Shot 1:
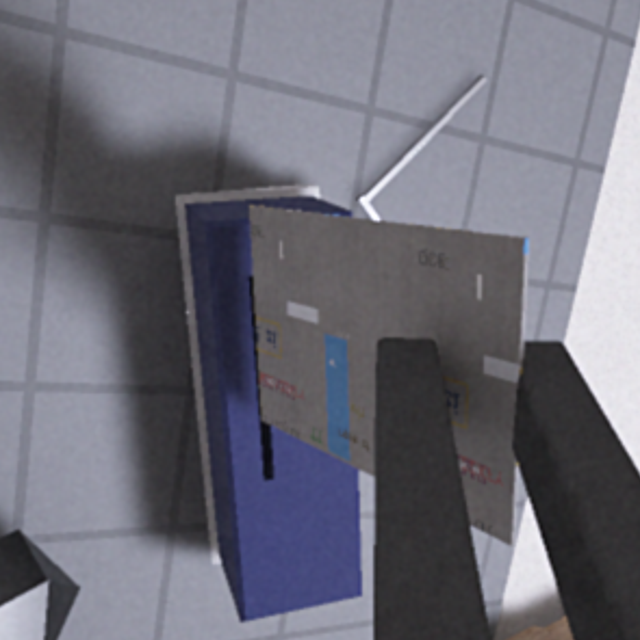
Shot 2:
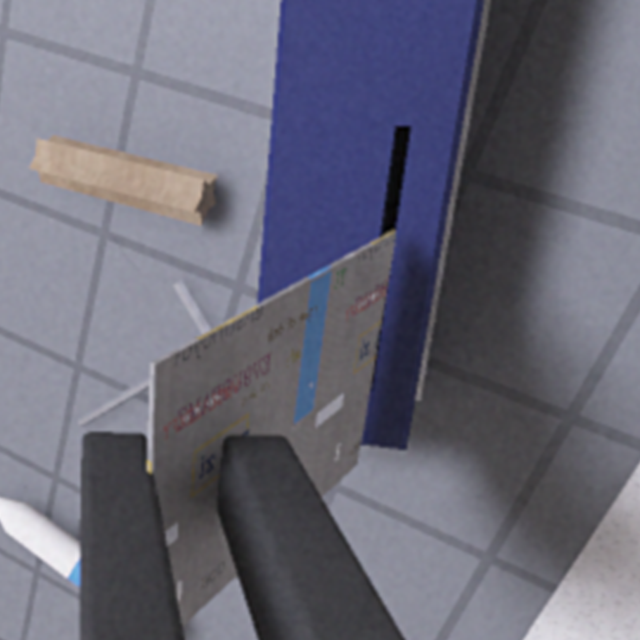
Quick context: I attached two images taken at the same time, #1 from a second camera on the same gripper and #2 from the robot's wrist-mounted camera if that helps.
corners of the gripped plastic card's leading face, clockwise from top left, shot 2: (391, 237), (395, 238), (358, 459), (354, 458)
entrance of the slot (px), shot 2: (382, 268)
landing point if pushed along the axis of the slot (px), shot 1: (254, 314)

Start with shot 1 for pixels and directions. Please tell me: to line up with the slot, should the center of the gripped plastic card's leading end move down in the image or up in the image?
down

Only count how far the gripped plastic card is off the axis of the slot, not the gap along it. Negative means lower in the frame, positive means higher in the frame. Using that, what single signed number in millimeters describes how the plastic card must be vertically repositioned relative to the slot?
-18.3 mm

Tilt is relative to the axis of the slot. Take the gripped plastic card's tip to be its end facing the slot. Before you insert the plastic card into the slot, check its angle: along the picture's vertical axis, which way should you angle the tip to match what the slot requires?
Up

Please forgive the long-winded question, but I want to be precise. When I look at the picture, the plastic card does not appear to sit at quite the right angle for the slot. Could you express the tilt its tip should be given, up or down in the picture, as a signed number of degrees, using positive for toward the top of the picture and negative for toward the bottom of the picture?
+2.2°

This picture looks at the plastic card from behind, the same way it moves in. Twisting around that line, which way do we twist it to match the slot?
Counterclockwise.

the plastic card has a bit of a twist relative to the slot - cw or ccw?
cw
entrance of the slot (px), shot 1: (262, 382)
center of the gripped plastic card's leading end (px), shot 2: (373, 355)
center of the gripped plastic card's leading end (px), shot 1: (256, 317)
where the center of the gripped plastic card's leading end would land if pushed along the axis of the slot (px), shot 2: (374, 351)

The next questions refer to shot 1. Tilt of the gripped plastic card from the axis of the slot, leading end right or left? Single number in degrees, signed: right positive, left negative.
-18.7

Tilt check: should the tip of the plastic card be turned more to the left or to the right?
right
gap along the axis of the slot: 3.0 mm
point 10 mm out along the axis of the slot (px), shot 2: (379, 280)
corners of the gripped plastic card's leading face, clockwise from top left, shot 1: (249, 211), (252, 211), (264, 414), (260, 415)
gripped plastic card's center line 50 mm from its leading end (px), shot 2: (261, 440)
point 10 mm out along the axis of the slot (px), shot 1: (270, 395)

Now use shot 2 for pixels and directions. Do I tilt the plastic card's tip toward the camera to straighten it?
No.
